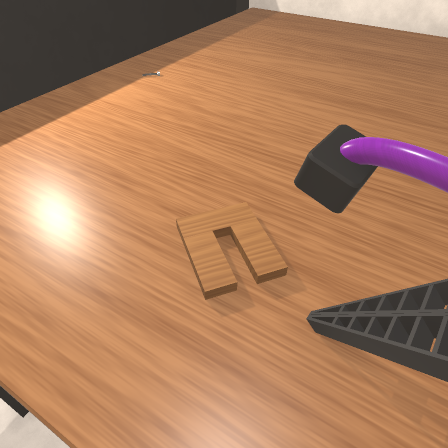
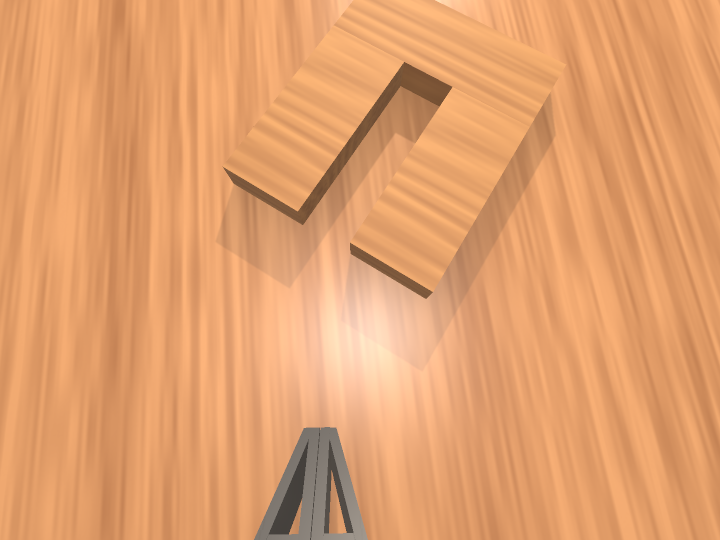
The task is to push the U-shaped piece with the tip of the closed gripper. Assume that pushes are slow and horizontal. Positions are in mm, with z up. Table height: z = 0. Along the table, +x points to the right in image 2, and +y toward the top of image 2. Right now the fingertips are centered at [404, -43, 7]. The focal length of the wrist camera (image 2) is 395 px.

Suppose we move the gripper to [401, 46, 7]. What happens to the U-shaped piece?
It slides, and turns clockwise by about 10° (seen from above).

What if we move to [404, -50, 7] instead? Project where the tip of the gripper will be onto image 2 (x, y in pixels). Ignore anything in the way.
[320, 471]

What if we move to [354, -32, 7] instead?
[146, 403]
